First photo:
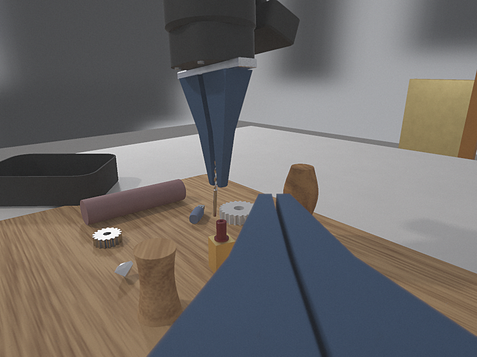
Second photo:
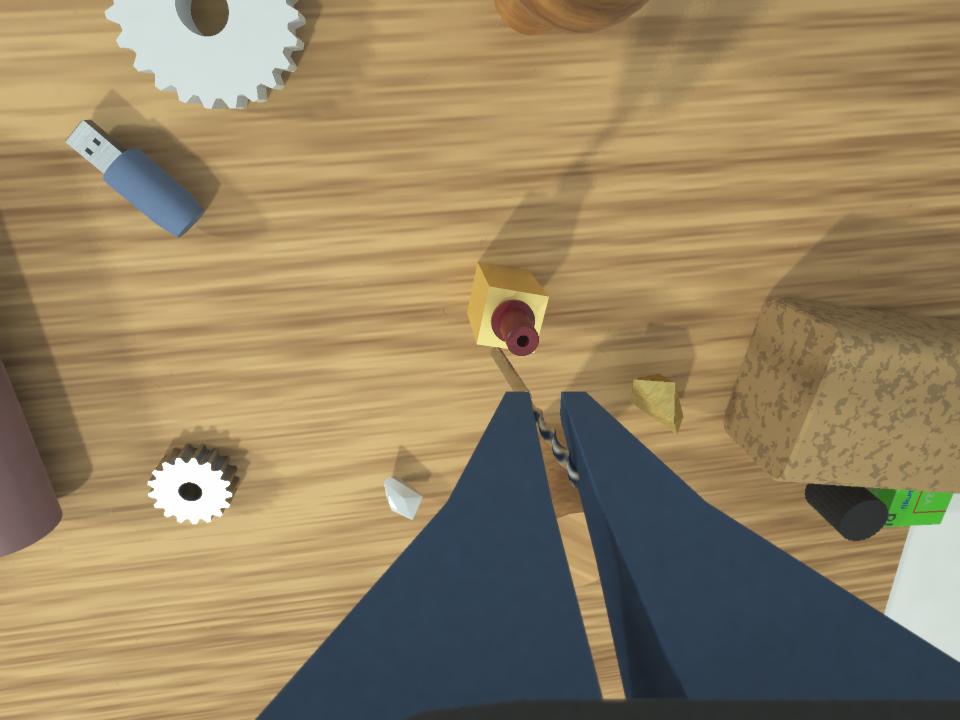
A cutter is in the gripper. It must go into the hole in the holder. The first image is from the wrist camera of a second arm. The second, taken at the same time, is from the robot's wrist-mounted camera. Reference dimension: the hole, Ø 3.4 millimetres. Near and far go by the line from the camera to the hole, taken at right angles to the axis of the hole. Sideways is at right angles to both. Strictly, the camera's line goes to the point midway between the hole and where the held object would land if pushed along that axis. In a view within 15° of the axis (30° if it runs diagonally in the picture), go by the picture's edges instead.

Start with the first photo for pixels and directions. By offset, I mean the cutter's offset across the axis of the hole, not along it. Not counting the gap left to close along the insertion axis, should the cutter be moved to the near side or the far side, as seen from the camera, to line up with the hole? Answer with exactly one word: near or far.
near
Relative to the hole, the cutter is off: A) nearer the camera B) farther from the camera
B
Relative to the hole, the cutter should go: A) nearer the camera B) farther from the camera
A
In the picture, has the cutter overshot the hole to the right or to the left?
It has overshot to the left.
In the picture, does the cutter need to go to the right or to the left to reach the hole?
It needs to go to the right.
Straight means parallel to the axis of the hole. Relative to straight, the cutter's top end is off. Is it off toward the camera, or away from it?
toward
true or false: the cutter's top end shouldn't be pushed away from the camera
false
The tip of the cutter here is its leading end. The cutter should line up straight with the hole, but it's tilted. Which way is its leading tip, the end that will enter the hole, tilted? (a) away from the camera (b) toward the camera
a
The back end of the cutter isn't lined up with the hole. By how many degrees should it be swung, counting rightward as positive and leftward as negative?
-2°
